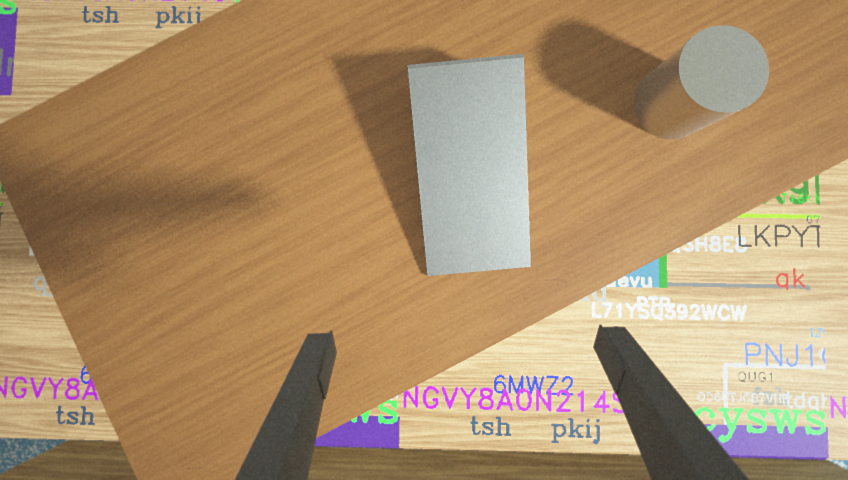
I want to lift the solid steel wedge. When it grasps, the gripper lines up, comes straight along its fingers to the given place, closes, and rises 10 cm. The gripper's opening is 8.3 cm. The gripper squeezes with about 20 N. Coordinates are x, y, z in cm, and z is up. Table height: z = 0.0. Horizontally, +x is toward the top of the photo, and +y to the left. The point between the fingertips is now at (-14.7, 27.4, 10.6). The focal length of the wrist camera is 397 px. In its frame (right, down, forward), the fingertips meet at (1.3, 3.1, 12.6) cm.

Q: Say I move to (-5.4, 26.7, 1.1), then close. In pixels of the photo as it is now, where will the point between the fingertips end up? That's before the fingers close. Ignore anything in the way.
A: (461, 141)

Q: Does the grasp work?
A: Yes

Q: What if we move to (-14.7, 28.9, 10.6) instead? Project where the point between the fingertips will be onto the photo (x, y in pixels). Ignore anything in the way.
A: (418, 338)

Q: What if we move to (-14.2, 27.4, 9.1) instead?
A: (460, 315)

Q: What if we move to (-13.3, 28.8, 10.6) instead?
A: (419, 293)

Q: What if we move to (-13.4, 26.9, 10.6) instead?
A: (480, 297)
